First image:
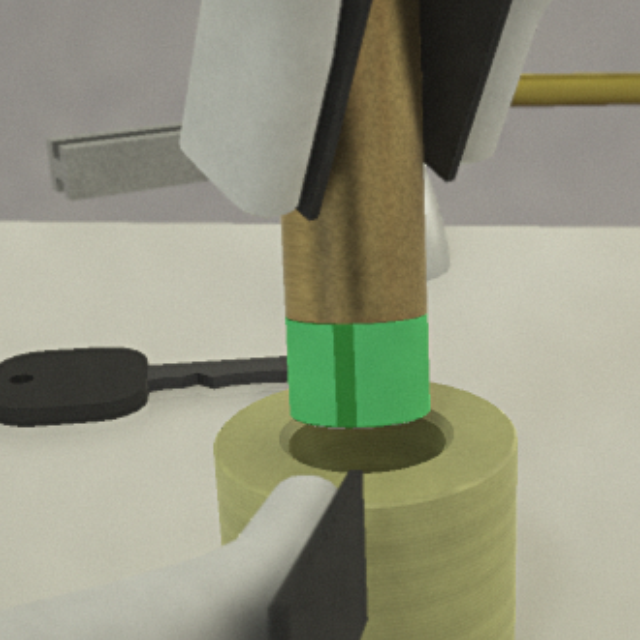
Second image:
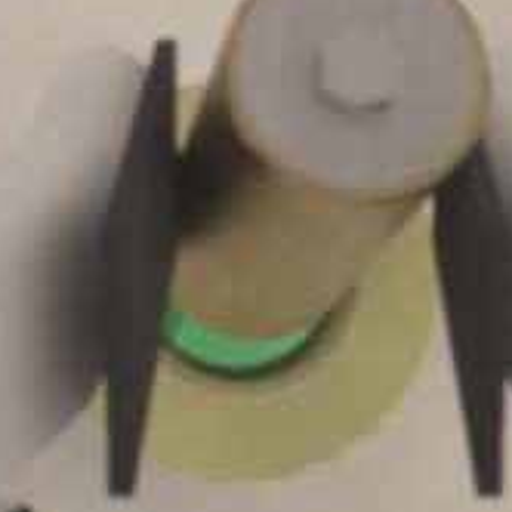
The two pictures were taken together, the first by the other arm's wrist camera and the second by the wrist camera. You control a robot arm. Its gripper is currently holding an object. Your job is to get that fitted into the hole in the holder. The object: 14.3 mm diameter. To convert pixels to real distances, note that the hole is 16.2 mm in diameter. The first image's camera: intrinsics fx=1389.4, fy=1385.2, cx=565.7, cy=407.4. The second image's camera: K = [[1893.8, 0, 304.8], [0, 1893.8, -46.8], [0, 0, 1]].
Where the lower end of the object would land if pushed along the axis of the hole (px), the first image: (361, 435)
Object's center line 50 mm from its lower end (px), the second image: (359, 70)
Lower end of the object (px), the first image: (360, 414)
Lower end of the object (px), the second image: (234, 272)
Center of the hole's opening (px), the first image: (367, 434)

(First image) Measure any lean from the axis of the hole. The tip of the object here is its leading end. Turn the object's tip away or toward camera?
away

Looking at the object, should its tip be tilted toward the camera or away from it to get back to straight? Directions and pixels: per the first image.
away
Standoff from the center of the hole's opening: 2.4 mm

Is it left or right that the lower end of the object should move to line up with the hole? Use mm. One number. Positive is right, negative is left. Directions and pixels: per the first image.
+0.6
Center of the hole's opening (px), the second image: (242, 276)
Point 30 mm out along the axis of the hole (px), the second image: (242, 255)
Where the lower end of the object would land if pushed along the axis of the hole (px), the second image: (234, 274)
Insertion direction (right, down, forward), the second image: [-0.03, 0.21, 0.98]
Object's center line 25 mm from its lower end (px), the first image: (351, 168)
